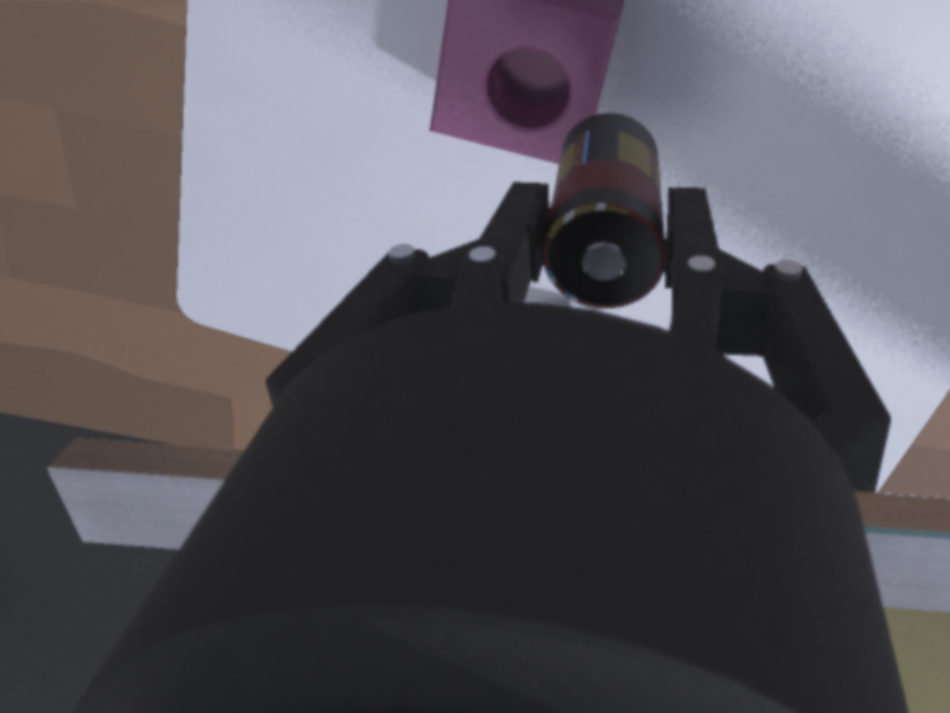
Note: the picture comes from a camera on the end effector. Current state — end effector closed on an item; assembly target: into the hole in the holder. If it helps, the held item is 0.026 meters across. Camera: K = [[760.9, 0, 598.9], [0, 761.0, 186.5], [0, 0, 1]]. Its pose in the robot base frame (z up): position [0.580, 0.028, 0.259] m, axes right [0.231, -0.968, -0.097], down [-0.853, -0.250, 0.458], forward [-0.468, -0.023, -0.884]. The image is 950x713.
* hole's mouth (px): [527, 90]
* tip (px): [609, 157]
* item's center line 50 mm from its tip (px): [604, 259]
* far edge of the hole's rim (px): [515, 126]
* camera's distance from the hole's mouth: 24.2 cm
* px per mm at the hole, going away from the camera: 3.0
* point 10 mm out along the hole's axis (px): [521, 102]
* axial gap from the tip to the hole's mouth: 39.7 mm
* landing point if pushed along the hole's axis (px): [620, 103]
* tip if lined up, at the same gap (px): [500, 142]
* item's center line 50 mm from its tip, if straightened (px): [589, 259]
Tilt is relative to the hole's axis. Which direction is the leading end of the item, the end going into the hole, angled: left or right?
left
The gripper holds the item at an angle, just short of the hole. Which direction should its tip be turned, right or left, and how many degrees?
Right, 3 degrees
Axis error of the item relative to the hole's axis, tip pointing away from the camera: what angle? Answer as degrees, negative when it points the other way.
1
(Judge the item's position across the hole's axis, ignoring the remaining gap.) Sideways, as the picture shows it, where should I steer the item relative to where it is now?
Further left
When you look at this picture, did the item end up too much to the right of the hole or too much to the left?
right
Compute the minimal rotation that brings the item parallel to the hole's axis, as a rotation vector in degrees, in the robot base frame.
[-3, -1, 0]
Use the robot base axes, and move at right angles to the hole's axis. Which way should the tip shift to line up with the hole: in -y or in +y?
+y
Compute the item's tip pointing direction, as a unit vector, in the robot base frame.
[-0.02, 0.06, -1.00]
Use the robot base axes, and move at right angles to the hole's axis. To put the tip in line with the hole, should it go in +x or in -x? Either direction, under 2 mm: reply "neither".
-x
